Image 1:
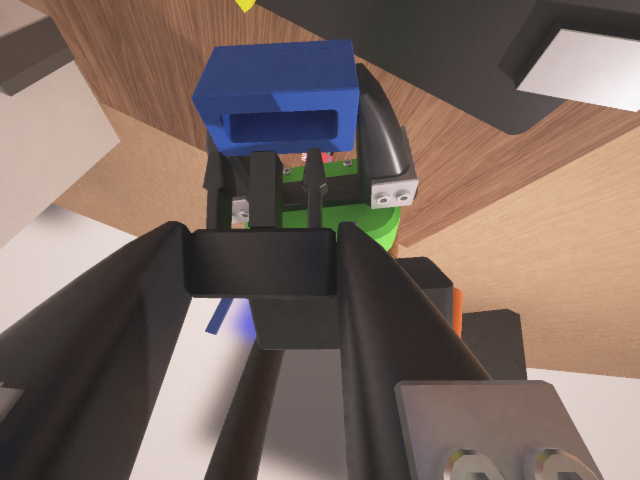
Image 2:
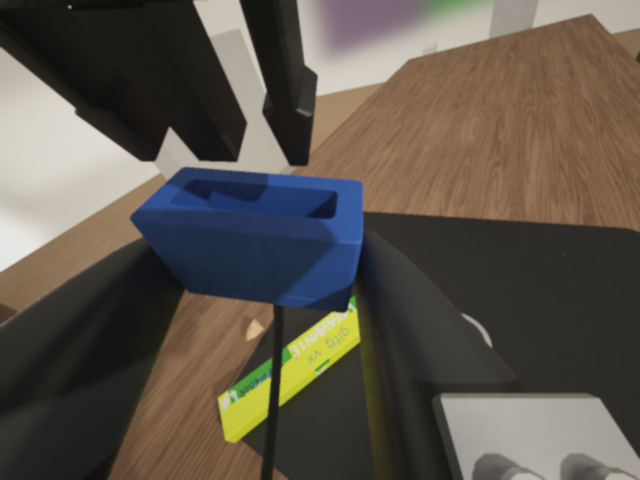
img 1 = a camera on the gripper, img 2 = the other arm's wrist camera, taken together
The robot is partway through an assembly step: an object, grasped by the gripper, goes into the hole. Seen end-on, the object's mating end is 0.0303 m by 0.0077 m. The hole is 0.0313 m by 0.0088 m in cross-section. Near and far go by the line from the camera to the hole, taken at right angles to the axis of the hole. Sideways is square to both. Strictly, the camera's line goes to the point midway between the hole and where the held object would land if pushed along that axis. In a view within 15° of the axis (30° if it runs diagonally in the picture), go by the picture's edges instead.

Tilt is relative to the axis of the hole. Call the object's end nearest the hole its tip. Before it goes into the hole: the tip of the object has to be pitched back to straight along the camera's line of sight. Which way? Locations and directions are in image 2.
Toward the lens
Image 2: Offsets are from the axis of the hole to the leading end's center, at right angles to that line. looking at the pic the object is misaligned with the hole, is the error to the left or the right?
to the left
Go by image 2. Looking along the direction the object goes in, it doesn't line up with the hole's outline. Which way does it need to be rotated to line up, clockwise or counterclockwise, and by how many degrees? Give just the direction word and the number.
clockwise 2
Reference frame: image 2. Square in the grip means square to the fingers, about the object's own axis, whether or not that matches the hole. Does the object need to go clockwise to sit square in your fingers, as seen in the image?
Yes
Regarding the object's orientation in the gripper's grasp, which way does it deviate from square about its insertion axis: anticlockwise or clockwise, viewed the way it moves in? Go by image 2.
Anticlockwise
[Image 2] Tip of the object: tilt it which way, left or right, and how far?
12° to the left
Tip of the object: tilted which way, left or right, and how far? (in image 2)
12° to the right
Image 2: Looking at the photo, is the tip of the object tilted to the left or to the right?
To the right.
